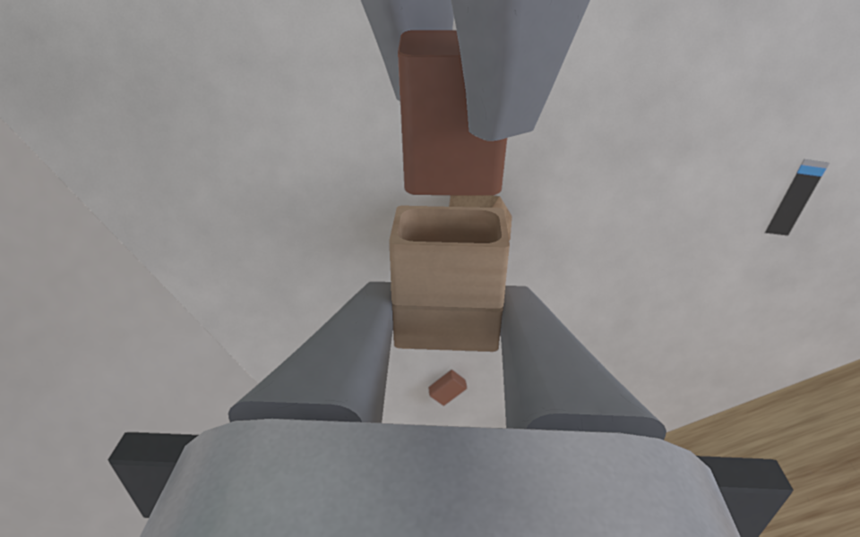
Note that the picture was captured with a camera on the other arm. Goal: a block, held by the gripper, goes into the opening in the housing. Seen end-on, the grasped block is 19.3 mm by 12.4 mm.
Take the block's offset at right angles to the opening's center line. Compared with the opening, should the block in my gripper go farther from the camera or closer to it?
It should go farther from the camera.

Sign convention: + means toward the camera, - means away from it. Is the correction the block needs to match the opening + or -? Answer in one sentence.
The correction is -.

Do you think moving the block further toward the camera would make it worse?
Yes

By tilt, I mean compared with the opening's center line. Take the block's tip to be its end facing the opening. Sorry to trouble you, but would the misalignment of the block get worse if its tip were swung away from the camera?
Yes

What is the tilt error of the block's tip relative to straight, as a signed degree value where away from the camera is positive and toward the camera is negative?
+10°

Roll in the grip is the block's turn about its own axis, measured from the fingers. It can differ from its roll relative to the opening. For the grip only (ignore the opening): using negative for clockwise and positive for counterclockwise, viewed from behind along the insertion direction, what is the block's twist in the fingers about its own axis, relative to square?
-32°

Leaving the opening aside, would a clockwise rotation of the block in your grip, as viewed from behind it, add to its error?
Yes

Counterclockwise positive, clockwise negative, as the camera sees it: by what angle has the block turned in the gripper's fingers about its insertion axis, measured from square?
-32°
